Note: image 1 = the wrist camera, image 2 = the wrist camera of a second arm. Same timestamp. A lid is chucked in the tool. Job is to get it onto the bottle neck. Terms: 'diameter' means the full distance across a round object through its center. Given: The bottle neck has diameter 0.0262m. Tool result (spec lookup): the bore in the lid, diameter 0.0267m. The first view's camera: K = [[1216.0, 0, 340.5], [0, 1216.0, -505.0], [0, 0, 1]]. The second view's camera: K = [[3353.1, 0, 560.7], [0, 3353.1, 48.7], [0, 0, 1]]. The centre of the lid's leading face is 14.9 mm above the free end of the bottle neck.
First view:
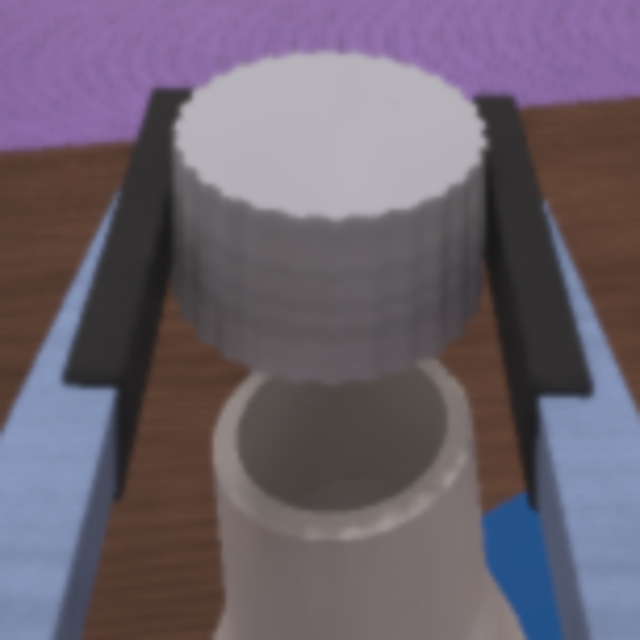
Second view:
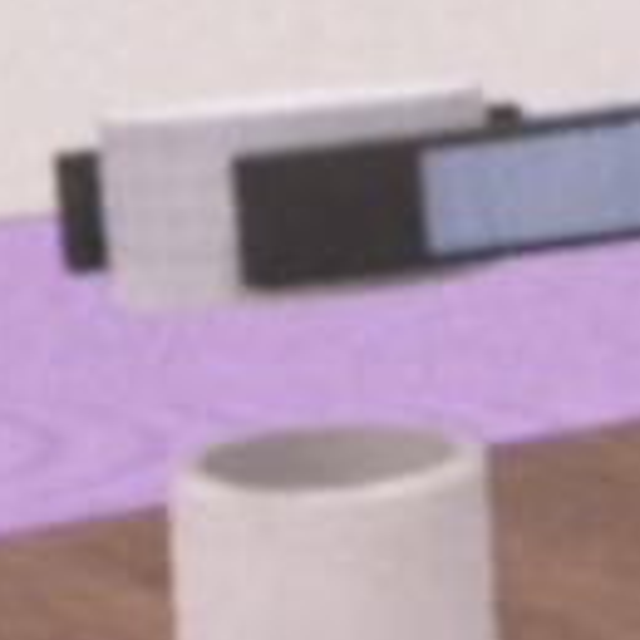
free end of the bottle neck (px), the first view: (342, 423)
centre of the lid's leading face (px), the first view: (327, 269)
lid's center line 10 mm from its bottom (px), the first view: (329, 172)
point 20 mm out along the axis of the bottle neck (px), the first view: (324, 226)
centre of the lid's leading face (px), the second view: (307, 281)
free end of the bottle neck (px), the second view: (327, 456)
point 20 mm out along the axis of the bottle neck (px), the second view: (315, 217)
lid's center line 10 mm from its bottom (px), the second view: (295, 159)
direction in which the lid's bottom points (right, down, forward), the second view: [0.09, 1.00, 0.03]
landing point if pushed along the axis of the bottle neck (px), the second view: (316, 459)
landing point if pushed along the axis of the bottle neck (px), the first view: (340, 414)
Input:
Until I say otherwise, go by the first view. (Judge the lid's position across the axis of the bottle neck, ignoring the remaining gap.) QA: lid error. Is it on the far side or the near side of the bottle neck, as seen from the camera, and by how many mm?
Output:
Far side, 1.1 mm
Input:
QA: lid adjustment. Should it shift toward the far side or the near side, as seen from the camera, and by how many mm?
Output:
Near side, 1.1 mm
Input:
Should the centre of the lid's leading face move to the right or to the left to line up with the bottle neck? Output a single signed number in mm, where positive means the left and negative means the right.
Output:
0.0
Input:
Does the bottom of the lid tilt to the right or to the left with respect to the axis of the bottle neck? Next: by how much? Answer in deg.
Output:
left, 6°
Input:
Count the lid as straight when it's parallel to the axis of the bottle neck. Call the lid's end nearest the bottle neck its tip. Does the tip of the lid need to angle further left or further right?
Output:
Further right
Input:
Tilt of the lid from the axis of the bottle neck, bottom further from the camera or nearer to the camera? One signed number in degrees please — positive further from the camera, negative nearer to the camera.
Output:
1
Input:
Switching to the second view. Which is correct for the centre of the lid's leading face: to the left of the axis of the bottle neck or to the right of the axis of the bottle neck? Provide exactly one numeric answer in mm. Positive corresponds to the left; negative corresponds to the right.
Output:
1.0
